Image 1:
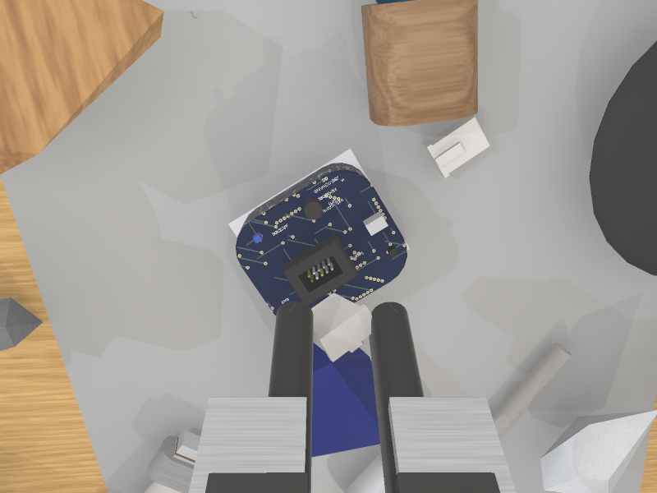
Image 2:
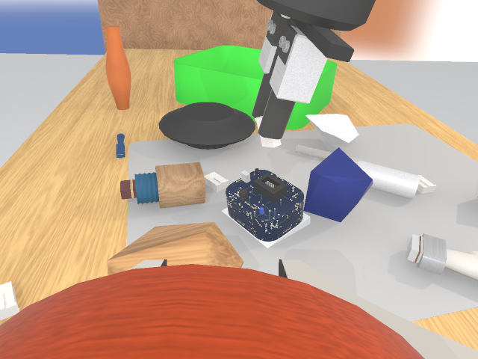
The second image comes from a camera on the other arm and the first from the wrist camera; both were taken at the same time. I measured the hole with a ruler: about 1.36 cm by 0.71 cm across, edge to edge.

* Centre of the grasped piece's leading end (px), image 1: [320, 314]
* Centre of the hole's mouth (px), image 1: [320, 274]
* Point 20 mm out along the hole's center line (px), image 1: [322, 294]
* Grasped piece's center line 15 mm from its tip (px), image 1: [341, 328]
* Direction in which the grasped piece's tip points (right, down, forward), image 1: [-0.37, -0.11, 0.92]
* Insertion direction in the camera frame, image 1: [-0.04, -0.25, 0.97]
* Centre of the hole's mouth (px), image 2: [270, 182]
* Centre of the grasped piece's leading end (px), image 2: [271, 145]
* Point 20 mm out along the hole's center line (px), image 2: [269, 160]
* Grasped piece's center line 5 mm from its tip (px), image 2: [270, 138]
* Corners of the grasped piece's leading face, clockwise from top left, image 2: [262, 146], [269, 143], [281, 144], [274, 148]
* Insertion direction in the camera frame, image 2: [0.08, 0.79, 0.61]
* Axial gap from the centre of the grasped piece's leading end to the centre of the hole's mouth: 32.8 mm
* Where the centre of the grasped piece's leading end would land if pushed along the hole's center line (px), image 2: [272, 183]
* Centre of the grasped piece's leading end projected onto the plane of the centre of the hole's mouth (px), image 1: [317, 278]
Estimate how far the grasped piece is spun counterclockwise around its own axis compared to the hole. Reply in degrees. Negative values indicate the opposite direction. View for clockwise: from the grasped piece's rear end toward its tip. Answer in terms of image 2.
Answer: -3
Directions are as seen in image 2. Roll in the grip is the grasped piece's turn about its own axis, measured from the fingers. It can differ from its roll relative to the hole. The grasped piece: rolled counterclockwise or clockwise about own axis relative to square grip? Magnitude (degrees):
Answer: 31 degrees counterclockwise
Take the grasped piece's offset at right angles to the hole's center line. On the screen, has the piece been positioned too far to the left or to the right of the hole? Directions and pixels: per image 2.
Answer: It has been positioned too far to the right.
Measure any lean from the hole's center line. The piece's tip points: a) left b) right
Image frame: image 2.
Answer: b
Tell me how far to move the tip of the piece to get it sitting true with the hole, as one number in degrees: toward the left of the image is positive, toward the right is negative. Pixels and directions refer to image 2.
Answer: 11°
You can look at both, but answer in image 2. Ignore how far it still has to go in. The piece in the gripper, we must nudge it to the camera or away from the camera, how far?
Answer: Away from the camera, 0.9 mm.
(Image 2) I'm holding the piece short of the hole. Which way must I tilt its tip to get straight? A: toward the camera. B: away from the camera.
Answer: B
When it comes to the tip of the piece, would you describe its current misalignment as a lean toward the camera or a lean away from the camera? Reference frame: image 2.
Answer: Toward
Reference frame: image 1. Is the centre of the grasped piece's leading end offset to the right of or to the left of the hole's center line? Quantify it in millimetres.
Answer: 1.3 mm left
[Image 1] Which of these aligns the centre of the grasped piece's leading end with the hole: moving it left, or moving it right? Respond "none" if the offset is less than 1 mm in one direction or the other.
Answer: Right
